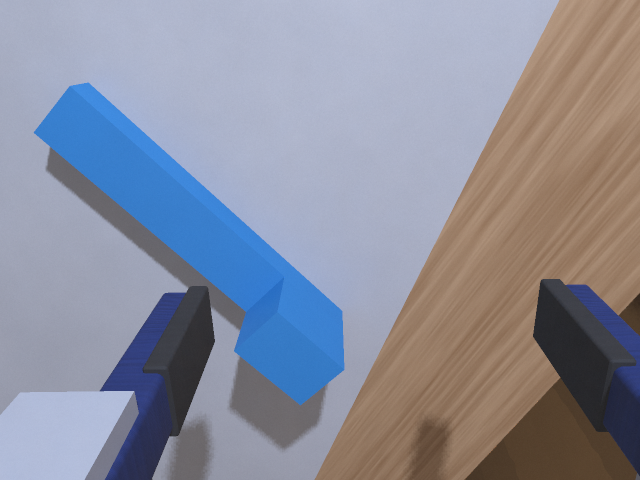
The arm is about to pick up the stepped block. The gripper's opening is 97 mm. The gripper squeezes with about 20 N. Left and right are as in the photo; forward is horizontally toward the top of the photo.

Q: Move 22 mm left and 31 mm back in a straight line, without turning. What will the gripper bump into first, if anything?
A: Nothing
